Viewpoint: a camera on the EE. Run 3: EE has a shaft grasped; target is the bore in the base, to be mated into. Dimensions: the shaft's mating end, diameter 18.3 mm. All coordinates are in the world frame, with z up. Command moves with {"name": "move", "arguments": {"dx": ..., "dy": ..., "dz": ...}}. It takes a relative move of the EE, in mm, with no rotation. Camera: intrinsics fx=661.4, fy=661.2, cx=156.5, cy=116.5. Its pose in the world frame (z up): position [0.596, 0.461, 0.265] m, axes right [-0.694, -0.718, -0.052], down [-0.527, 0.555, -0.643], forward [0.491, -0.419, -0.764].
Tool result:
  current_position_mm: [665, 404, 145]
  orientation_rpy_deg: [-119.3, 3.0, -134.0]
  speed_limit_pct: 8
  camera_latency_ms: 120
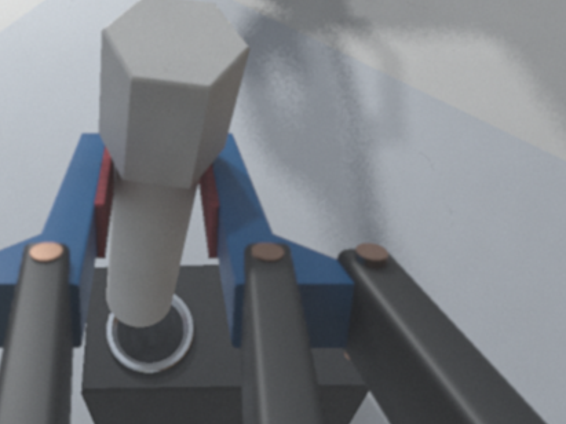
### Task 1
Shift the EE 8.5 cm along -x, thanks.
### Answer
{"name": "move", "arguments": {"dx": -85, "dy": 0, "dz": 0}}

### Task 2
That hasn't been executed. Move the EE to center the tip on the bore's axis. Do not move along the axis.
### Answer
{"name": "move", "arguments": {"dx": 3, "dy": -4, "dz": 0}}
